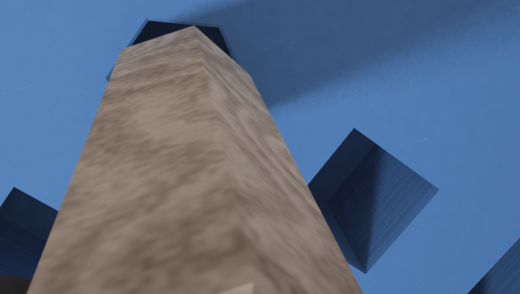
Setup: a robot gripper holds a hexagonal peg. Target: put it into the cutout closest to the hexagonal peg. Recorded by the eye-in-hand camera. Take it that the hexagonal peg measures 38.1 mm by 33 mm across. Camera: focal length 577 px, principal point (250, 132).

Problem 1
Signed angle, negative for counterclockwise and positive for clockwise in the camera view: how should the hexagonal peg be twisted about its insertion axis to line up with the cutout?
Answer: 24°
